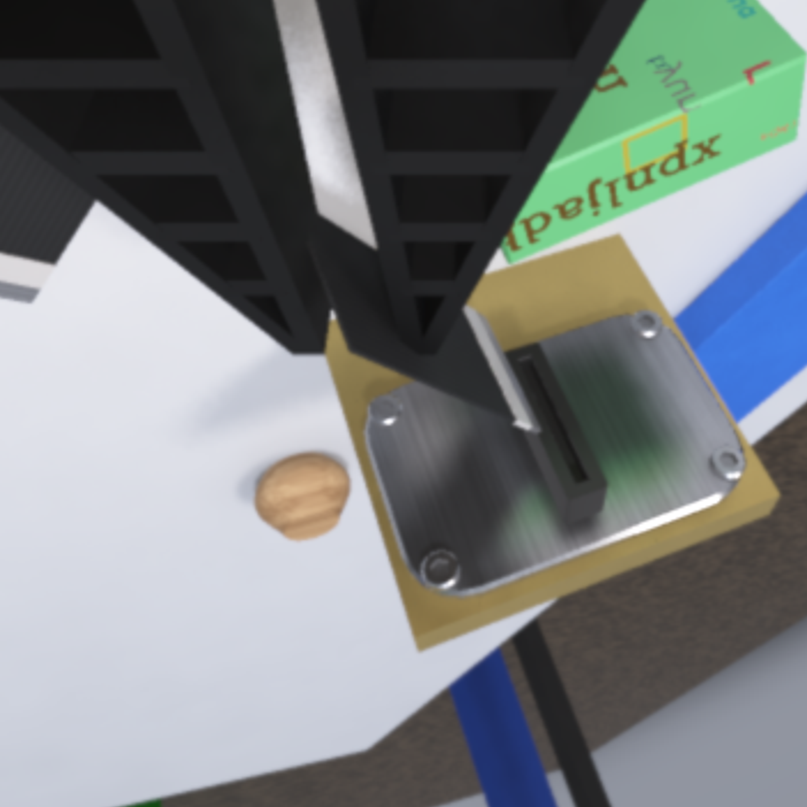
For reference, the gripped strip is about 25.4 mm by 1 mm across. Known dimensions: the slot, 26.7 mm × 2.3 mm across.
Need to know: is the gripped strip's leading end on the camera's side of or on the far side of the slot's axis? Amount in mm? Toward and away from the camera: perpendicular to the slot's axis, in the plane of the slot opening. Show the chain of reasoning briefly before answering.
Tip at (510, 373), slot at (552, 416)
Gap along the axis ≈ 1.5 mm
Pushed straight in, it lands at (510, 377)
Its miss has a component of 37.3 px away from the camera
Scale that way ≈ 4.74 px/mm
Offset = 37.3 / 4.74 = 7.9 mm
So: 7.9 mm to the far side
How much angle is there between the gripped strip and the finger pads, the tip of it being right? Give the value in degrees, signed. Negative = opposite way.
+25
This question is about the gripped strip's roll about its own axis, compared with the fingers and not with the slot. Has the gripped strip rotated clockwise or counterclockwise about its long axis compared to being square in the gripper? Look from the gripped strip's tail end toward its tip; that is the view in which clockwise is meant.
Counterclockwise
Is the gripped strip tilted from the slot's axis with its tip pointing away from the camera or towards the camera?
Away
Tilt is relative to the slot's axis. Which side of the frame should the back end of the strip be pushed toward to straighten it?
Right
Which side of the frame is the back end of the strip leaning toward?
Left
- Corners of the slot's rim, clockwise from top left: (519, 360), (530, 356), (588, 477), (576, 482)
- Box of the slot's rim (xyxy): [519, 356, 588, 482]
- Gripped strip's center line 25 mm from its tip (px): (443, 337)
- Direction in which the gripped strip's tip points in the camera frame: [0.42, 0.29, 0.86]
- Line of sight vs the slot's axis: 30°
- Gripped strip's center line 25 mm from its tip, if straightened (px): (509, 290)
